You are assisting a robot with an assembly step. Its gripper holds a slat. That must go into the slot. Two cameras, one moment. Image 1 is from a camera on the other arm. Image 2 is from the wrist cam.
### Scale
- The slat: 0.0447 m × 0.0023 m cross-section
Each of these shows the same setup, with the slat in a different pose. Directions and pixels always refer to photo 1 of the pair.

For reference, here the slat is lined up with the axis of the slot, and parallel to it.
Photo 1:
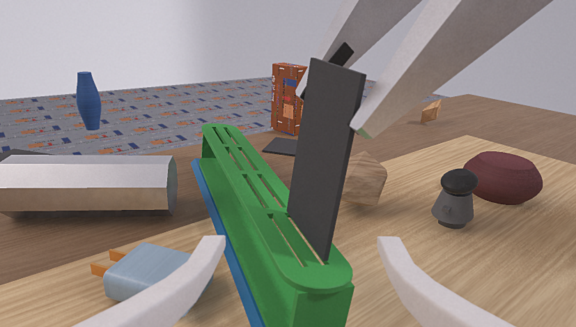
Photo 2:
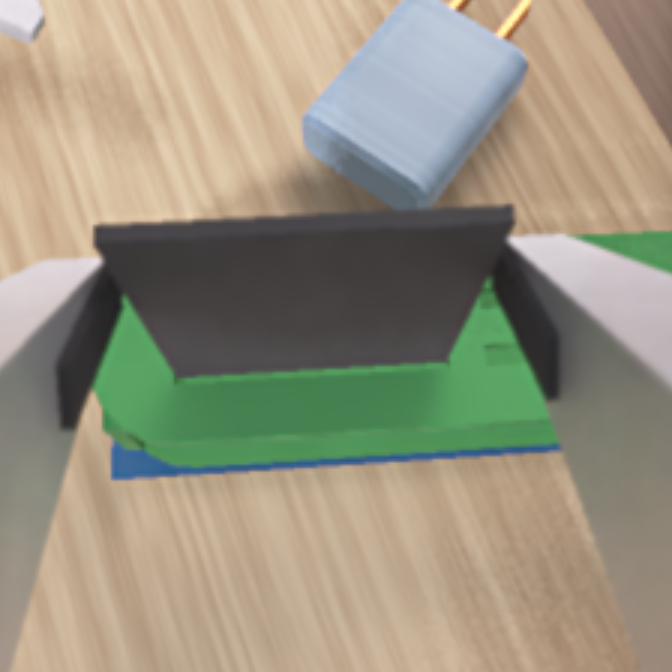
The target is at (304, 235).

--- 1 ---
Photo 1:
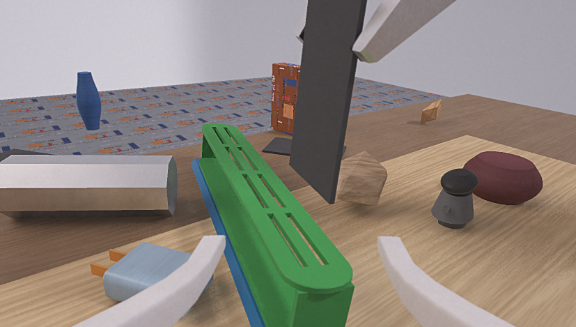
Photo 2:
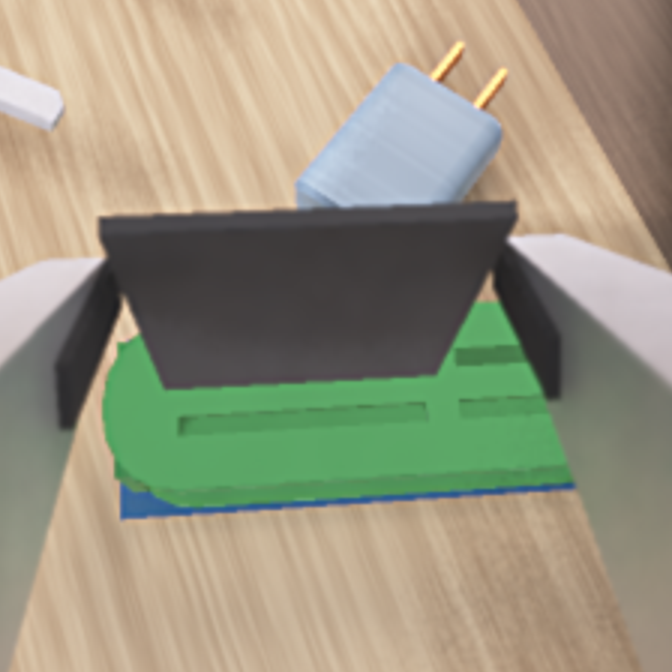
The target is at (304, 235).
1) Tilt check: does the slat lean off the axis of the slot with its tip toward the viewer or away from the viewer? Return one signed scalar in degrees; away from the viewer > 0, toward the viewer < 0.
0

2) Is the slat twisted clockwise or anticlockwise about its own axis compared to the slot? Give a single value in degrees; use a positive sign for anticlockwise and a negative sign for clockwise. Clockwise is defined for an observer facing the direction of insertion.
0

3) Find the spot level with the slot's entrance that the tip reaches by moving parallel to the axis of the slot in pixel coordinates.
(299, 236)

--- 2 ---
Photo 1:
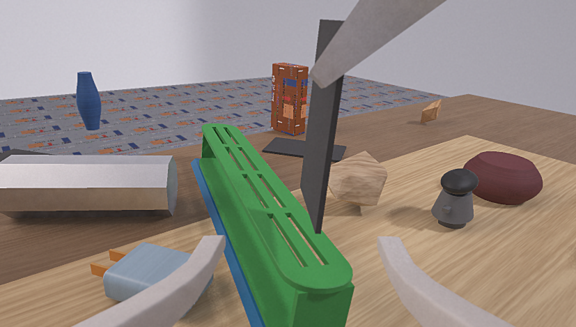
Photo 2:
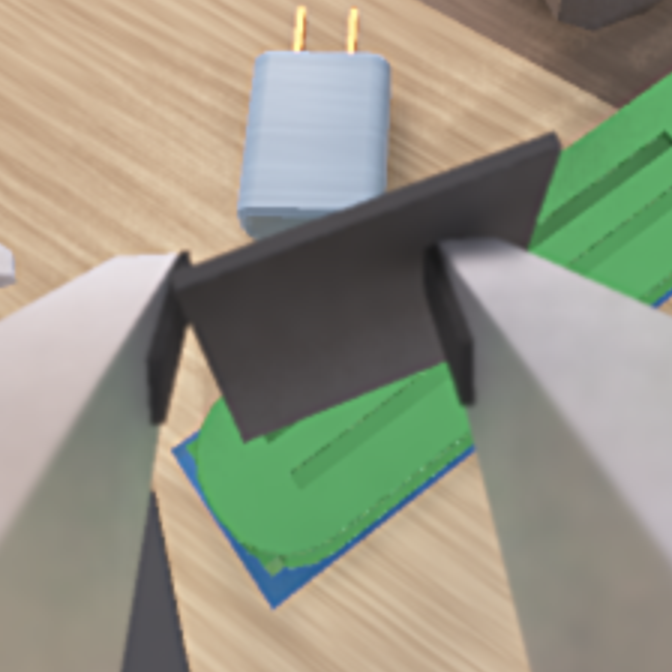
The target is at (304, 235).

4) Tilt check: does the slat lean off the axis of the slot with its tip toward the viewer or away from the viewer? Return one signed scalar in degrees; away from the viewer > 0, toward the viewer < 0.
1

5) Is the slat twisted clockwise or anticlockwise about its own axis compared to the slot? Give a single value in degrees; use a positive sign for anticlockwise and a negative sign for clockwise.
-15

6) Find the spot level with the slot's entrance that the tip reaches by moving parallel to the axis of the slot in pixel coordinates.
(302, 242)

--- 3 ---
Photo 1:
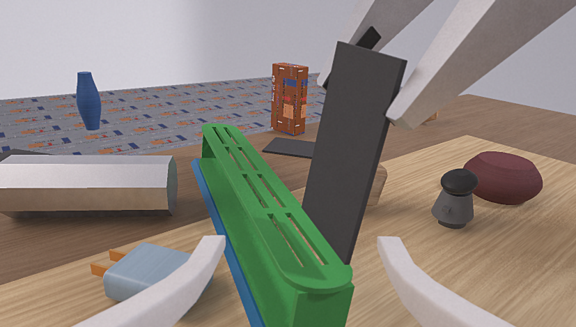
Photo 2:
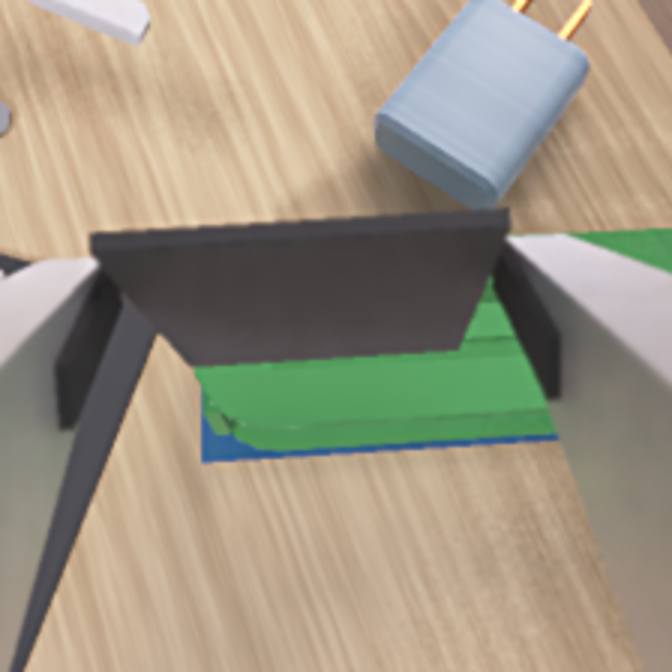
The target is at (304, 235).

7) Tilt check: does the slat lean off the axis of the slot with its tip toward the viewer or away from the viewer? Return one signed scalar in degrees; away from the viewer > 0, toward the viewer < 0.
1

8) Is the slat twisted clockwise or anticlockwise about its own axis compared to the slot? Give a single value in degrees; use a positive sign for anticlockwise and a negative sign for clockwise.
0

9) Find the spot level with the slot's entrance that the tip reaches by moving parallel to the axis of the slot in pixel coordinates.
(319, 252)

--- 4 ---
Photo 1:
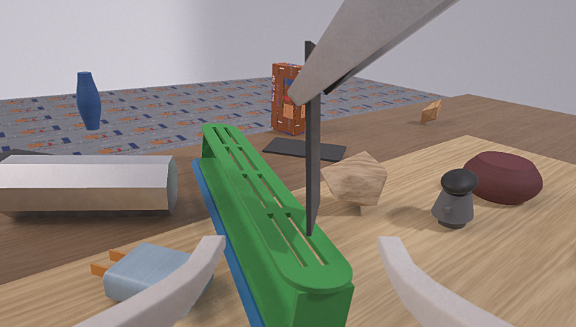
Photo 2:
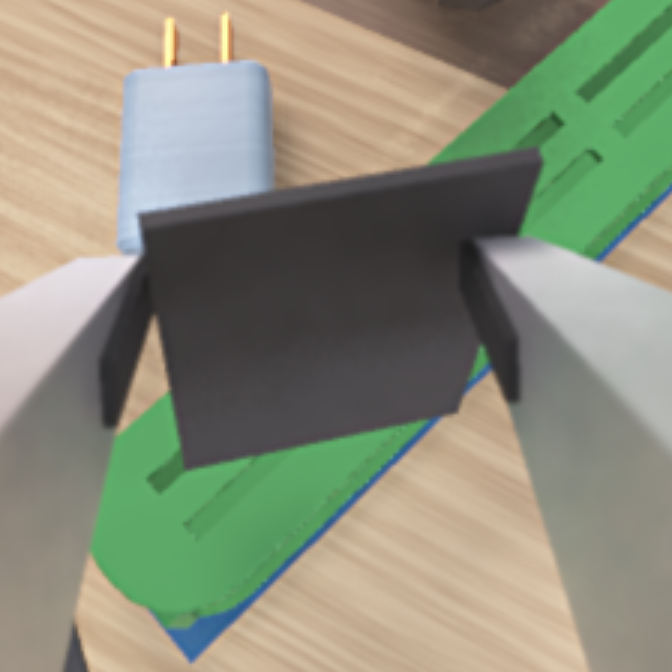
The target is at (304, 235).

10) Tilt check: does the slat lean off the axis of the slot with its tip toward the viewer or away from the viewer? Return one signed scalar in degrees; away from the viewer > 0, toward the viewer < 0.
-5

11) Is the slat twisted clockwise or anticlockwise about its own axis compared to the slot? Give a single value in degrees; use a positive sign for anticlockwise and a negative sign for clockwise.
-30

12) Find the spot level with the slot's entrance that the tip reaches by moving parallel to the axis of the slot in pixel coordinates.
(311, 233)

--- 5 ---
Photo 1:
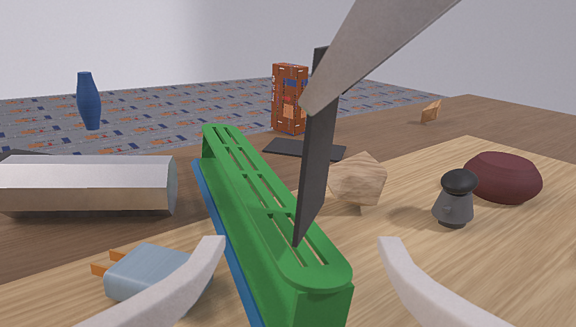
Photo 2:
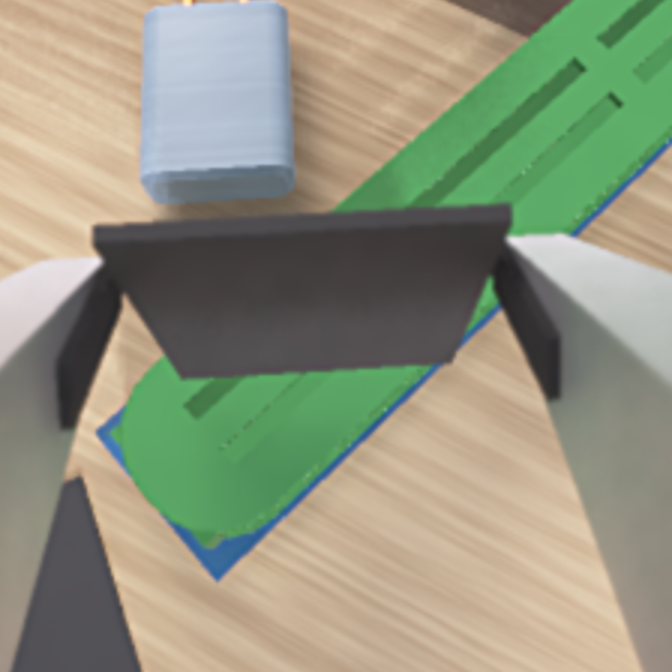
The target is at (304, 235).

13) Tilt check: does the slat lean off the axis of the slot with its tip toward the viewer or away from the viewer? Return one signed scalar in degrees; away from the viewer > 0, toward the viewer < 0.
2

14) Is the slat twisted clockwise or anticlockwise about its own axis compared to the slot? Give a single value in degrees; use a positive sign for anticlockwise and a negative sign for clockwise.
-39

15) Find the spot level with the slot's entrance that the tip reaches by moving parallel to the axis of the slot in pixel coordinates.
(306, 239)
